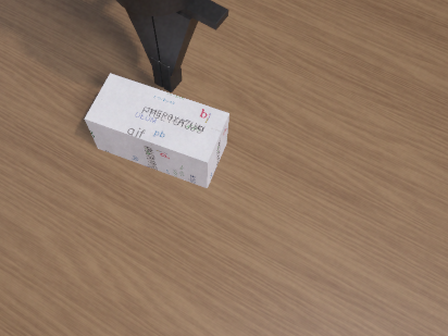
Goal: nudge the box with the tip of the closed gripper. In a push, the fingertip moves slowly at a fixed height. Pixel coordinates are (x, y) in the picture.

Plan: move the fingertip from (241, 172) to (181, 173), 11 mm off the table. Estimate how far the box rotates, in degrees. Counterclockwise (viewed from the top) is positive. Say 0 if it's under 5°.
-21
